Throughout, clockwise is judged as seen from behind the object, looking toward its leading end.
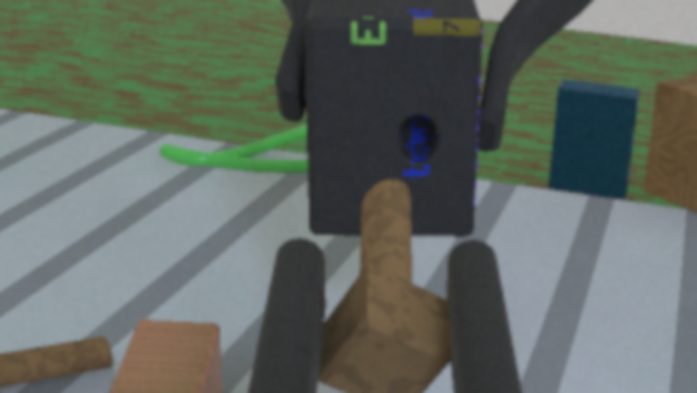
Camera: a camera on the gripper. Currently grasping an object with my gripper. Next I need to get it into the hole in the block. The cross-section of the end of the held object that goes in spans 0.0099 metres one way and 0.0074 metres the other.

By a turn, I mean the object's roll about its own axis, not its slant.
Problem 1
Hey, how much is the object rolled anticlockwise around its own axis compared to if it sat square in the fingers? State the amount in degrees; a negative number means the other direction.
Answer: -31
